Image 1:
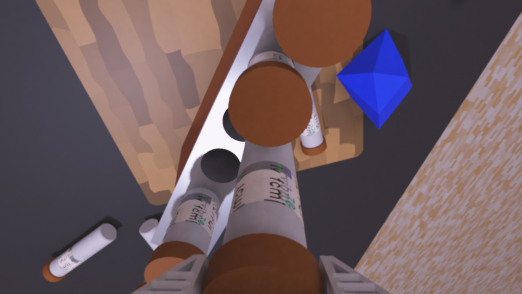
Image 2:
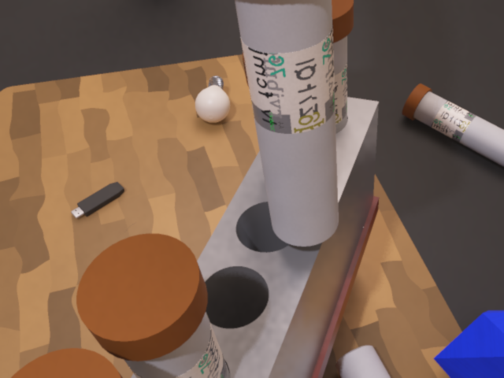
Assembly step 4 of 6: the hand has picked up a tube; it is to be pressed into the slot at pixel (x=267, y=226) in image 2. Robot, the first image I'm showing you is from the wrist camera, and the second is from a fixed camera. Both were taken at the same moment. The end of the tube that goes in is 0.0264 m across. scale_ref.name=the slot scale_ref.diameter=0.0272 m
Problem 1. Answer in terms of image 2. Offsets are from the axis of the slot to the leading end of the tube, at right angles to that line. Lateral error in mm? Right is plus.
15.3 mm
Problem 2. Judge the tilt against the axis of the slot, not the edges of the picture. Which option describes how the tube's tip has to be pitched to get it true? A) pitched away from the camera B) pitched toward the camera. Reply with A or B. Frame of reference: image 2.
A
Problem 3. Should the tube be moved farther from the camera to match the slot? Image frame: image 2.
Yes
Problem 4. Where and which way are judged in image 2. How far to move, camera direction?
6.6 mm away from the camera.
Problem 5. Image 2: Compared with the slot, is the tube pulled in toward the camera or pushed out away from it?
Pulled in
